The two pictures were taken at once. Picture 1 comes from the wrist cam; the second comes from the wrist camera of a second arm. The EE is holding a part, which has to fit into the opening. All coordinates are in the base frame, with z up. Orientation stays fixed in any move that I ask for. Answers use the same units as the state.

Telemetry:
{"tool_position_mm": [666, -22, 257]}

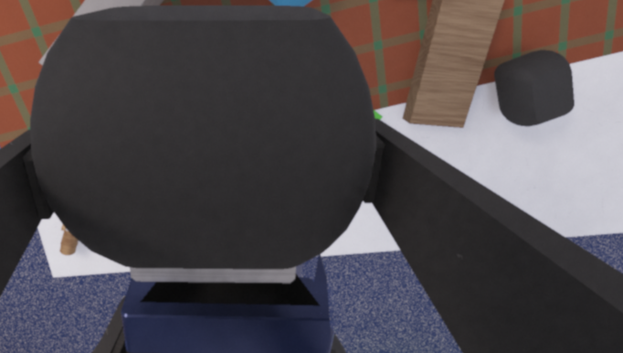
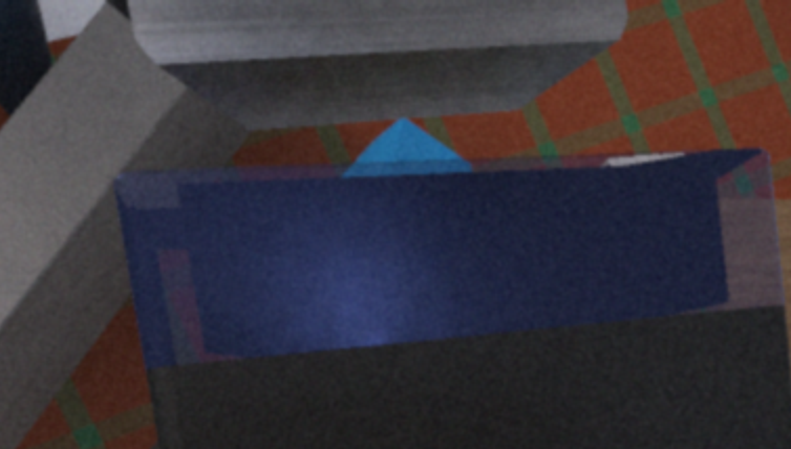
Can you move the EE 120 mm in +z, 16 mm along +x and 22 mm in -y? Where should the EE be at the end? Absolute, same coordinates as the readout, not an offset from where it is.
[682, -44, 377]
